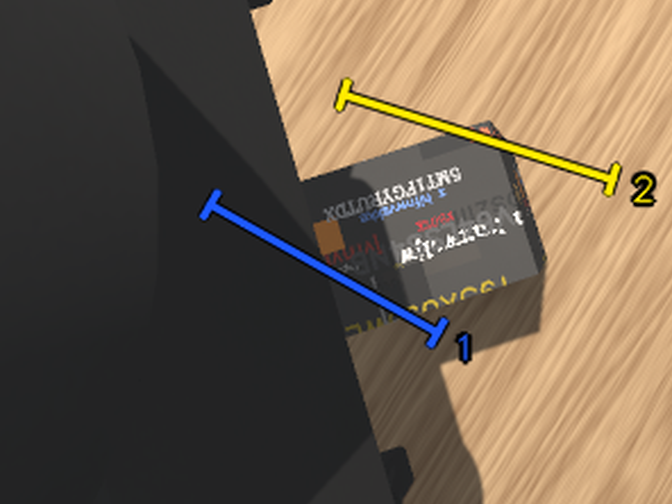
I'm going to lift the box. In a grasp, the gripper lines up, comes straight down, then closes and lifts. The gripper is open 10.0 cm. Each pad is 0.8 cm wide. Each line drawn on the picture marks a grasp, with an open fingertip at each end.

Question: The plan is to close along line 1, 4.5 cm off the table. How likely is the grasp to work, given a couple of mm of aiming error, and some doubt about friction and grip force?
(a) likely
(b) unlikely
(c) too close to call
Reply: b
